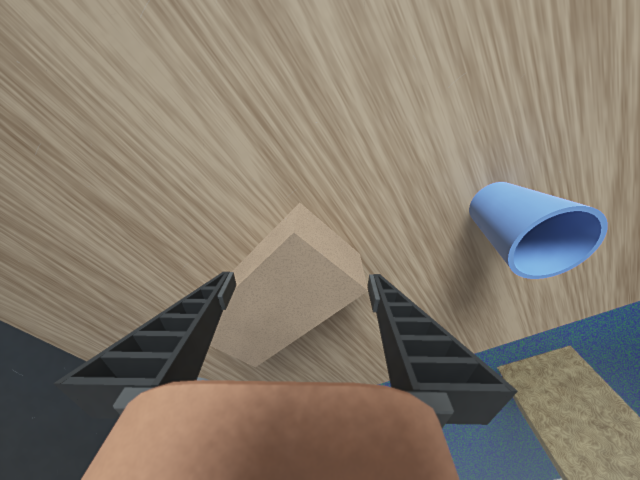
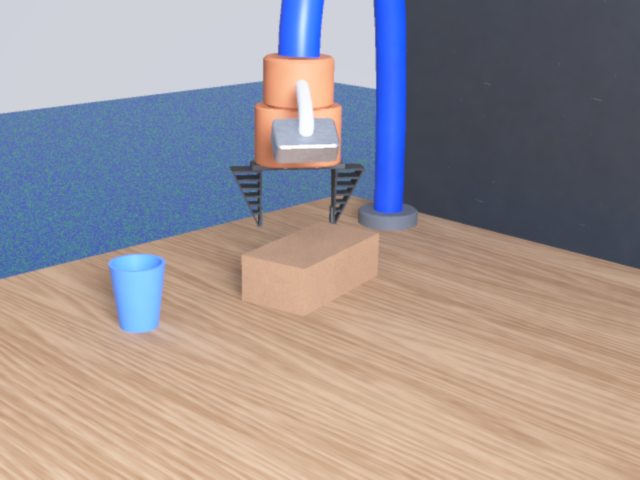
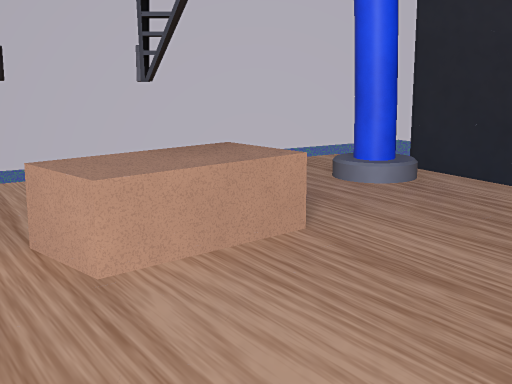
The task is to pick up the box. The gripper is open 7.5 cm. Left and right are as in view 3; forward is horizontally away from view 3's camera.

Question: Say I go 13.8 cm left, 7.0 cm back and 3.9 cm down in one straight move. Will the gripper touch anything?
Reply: No.
